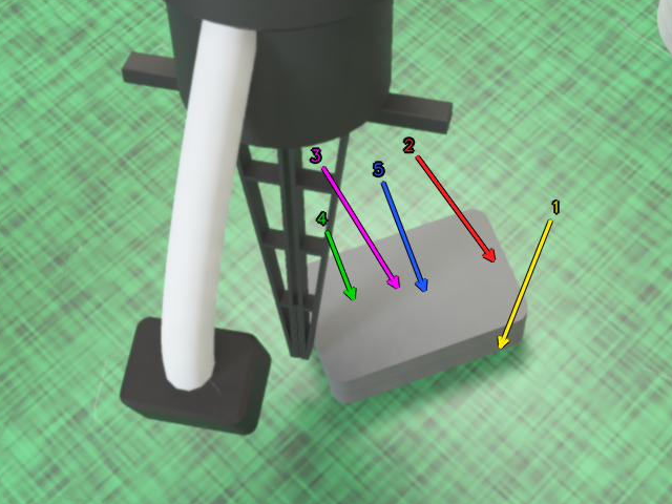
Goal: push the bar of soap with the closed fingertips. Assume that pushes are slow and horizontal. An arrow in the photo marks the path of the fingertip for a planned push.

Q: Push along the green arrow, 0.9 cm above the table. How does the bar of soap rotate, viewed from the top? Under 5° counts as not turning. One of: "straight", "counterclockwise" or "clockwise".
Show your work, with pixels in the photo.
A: The push goes from [327, 232] to [352, 298].
In the photo, it goes mostly down.
The center of mass is at [410, 305].
The push's line passes left of the center of mass.
Pushing down, left of the center of mass, turns it counterclockwise.
Answer: counterclockwise
